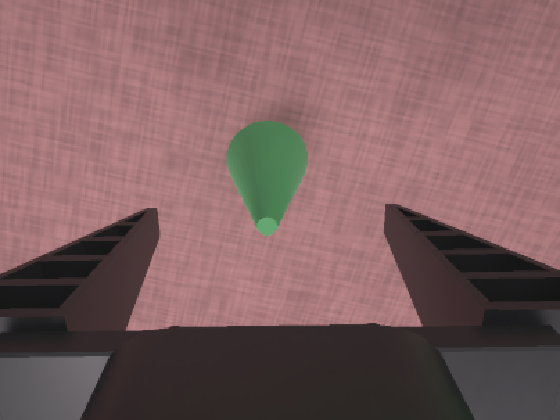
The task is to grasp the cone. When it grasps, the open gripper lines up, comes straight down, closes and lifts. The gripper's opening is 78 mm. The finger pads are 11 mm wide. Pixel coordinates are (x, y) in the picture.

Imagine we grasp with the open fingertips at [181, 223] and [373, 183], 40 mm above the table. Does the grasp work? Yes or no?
Yes
